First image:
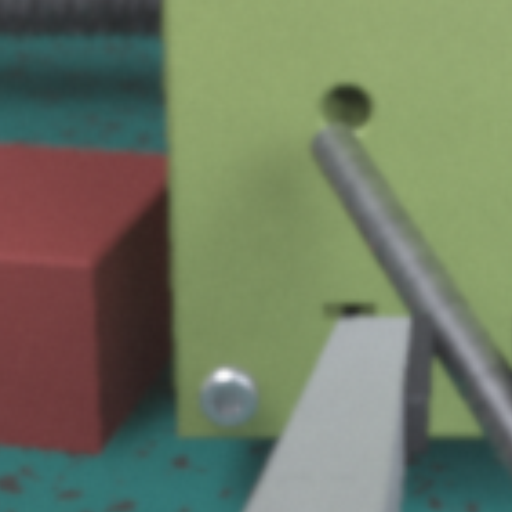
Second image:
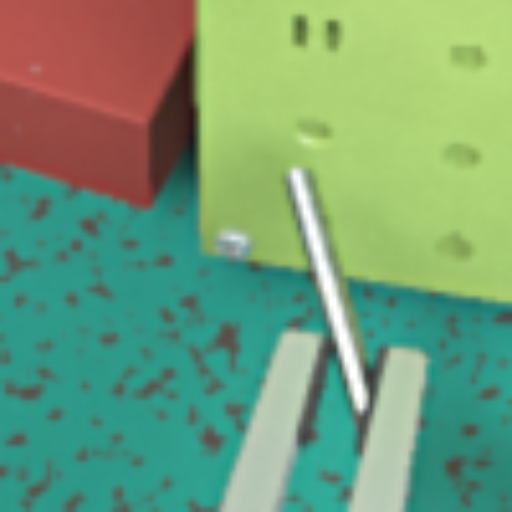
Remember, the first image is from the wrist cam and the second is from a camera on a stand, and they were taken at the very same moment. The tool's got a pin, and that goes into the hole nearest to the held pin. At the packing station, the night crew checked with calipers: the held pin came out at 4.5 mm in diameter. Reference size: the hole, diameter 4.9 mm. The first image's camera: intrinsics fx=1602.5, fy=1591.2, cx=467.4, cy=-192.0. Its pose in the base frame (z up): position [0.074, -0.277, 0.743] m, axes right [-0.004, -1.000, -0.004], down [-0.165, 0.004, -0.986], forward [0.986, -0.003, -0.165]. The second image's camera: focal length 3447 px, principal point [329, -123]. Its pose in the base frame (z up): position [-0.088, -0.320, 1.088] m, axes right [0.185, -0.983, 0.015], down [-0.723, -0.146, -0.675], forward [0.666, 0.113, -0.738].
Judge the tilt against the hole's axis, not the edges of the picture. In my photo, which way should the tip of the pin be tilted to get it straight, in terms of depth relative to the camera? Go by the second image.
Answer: Away from the camera
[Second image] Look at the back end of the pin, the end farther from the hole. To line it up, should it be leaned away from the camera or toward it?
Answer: Toward it
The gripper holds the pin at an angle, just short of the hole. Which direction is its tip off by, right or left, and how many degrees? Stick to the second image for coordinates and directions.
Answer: Left, 28 degrees
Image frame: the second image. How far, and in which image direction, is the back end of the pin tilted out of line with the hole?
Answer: 28° to the right
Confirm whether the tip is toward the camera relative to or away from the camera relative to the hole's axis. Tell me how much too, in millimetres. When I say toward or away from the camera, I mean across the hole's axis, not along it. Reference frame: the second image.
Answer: away, 0.3 mm
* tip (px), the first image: [332, 143]
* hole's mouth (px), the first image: [345, 111]
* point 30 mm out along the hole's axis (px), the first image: [318, 245]
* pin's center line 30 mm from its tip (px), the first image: [476, 367]
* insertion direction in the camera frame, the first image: [0.00, -0.17, 0.99]
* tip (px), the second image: [298, 175]
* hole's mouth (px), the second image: [313, 133]
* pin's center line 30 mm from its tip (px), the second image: [354, 366]
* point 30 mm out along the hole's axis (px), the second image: [273, 296]
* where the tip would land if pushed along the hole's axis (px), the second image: [309, 133]
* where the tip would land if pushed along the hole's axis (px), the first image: [339, 113]
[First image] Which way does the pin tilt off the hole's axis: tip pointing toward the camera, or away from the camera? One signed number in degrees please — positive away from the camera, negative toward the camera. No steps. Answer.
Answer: -12
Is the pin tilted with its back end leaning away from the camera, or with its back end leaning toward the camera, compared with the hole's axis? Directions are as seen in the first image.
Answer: away
